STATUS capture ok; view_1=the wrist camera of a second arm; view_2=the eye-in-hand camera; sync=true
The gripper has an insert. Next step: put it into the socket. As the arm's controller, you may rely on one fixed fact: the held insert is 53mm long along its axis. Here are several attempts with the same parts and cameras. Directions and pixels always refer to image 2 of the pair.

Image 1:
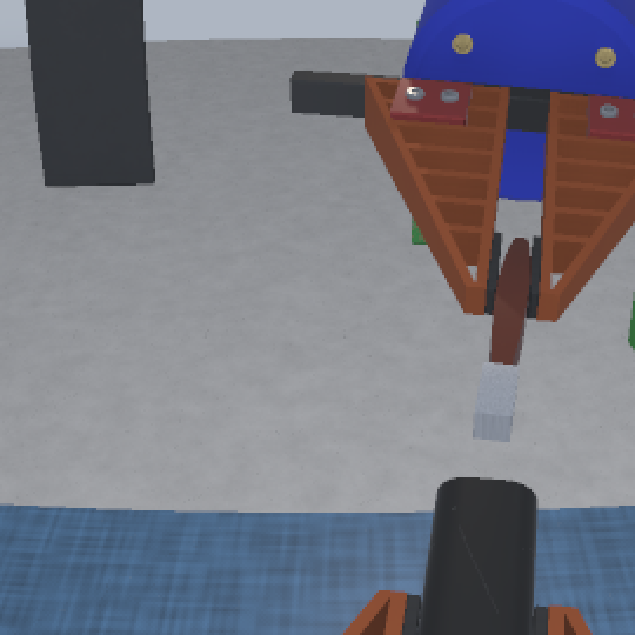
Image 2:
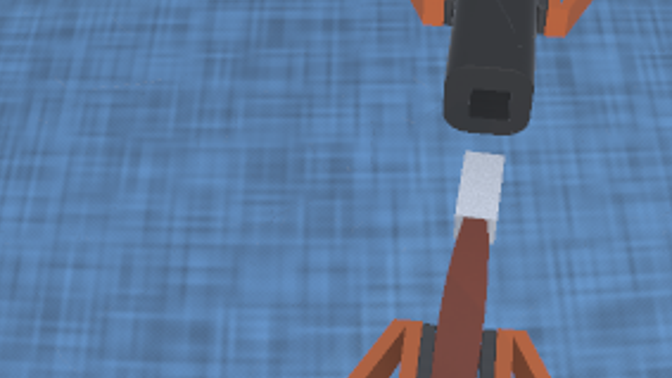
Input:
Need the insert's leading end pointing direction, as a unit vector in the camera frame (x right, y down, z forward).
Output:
[0.09, -0.66, 0.74]

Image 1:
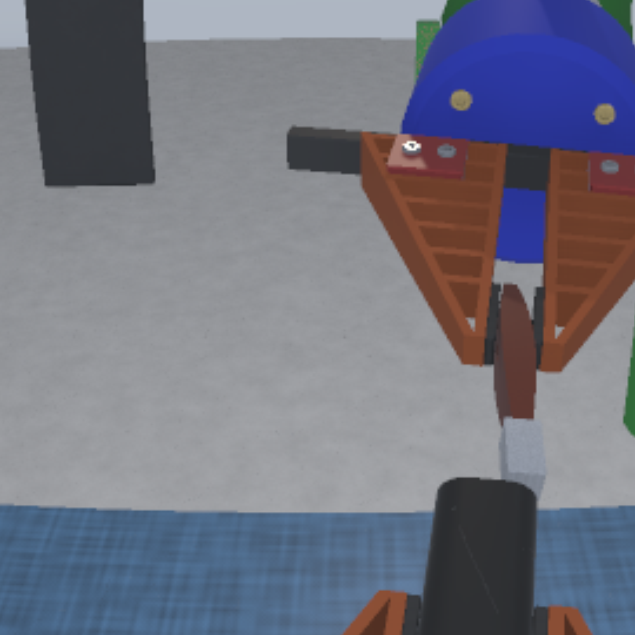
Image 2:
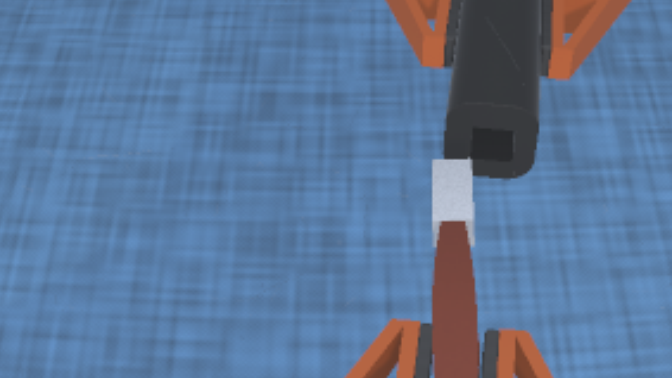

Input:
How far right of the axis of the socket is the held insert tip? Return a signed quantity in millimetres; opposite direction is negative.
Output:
-5.9

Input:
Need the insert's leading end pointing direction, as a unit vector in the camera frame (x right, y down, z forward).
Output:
[-0.05, -0.63, 0.78]

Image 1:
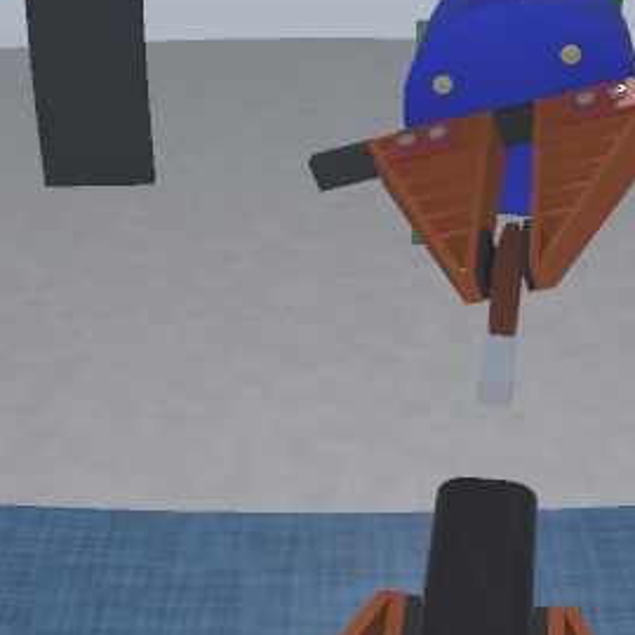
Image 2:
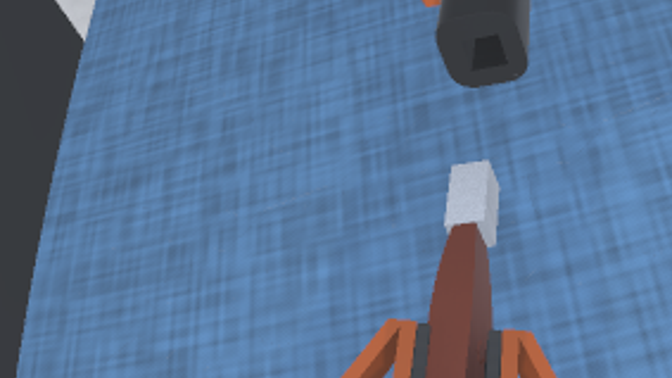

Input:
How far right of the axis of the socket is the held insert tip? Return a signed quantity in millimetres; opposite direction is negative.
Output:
0.3

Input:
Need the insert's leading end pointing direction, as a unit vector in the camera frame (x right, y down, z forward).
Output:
[0.04, -0.61, 0.79]
